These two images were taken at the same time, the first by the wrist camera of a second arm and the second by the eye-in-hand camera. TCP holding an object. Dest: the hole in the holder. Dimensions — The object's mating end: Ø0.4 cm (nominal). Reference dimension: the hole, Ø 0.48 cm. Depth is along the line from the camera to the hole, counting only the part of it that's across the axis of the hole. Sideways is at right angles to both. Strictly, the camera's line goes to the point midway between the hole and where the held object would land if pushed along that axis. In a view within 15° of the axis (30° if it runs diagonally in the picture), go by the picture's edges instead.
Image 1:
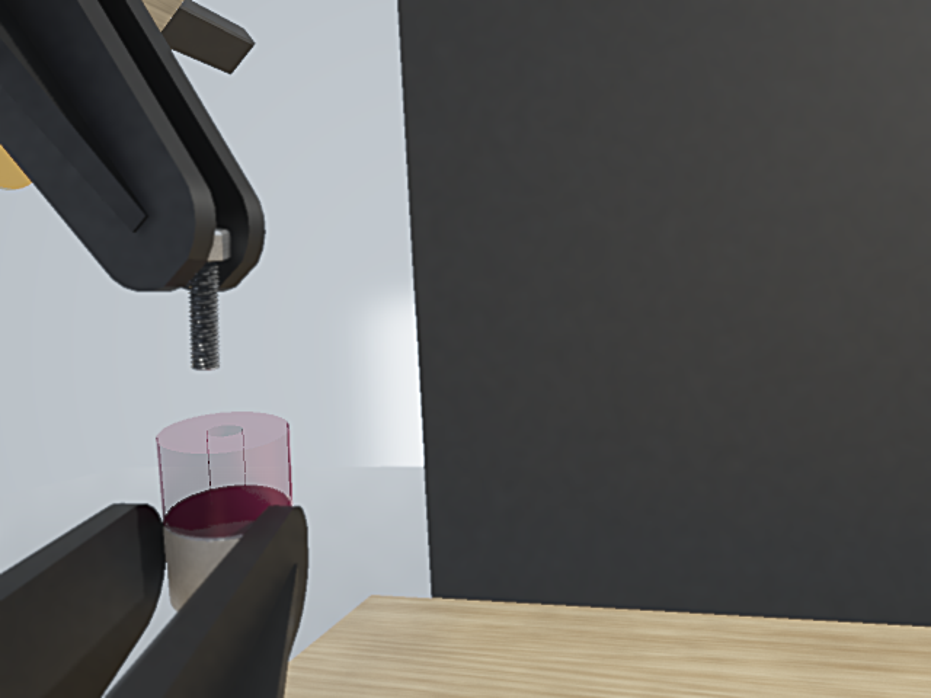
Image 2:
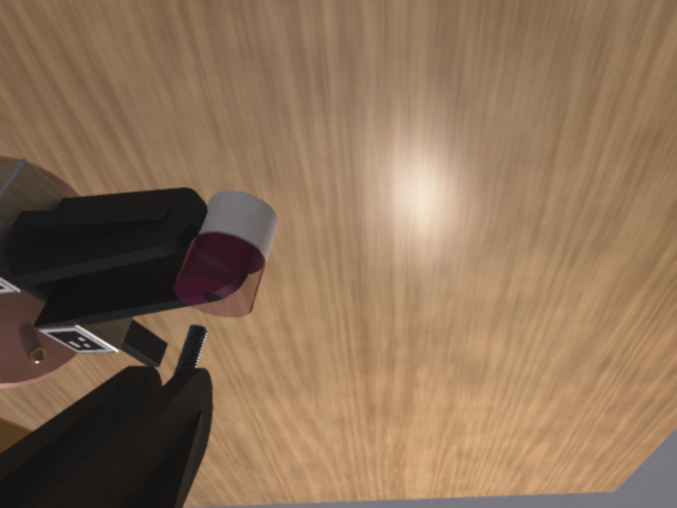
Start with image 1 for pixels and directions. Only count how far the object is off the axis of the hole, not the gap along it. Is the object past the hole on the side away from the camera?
Yes
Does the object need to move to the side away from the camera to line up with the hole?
No
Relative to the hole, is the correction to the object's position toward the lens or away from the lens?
Toward the lens
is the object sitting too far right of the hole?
no
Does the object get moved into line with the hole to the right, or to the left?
right
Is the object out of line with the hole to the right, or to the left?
left
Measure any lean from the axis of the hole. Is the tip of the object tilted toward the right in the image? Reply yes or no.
no
